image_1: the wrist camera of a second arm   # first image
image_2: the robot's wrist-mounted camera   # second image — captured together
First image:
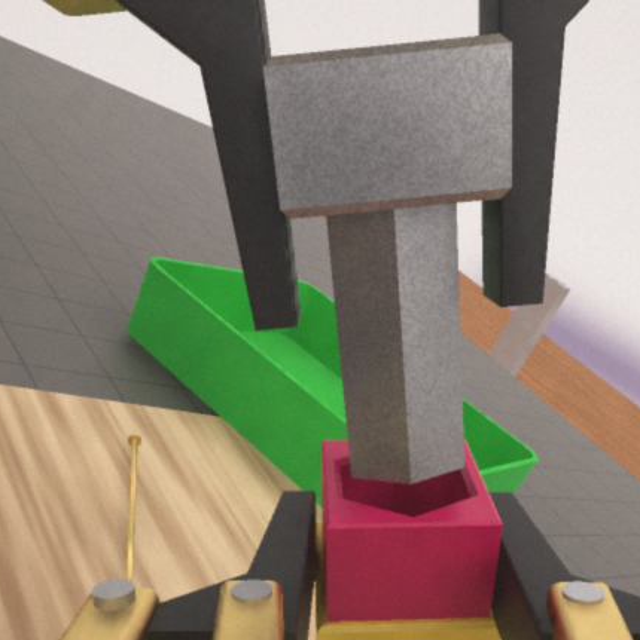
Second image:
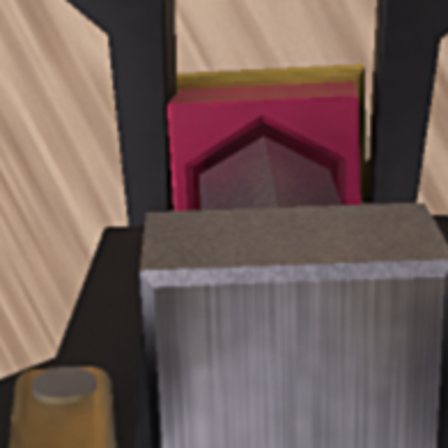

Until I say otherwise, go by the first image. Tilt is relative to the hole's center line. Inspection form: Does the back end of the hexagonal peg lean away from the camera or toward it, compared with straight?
The back end leans 7° away from the camera.
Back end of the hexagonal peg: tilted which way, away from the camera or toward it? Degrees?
Away from the camera, 7°
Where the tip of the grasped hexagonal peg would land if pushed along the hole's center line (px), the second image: (266, 203)
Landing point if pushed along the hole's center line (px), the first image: (404, 478)
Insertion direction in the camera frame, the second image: [0.09, -0.27, 0.96]
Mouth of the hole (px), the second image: (266, 206)
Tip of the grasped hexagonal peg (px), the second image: (265, 208)
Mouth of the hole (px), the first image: (403, 476)
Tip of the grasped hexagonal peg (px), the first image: (405, 461)
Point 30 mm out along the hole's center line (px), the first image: (415, 261)
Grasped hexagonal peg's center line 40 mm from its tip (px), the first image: (384, 146)
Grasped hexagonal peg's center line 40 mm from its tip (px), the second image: (291, 361)
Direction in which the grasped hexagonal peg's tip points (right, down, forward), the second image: [-0.01, -0.40, 0.92]
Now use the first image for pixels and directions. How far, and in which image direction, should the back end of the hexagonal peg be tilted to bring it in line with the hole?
7° to the right
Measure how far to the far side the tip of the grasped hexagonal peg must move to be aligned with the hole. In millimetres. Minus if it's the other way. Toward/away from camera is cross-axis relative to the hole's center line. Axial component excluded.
+0.4
